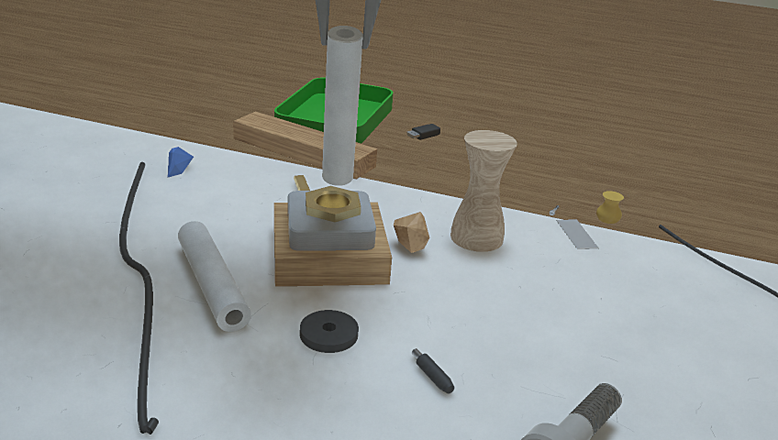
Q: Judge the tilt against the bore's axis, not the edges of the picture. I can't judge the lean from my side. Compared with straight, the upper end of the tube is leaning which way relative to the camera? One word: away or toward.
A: toward
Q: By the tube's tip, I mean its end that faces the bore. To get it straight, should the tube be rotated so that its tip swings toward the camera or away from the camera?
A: Toward the camera
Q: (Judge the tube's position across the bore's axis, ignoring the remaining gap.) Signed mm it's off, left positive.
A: -3.2 mm
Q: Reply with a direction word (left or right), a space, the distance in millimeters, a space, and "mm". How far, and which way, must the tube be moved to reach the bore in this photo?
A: left 3.2 mm
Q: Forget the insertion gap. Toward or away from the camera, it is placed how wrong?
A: Too much toward the camera
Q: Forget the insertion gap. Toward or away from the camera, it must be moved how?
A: Away from the camera
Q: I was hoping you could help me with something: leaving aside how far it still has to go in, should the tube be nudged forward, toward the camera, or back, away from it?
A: back
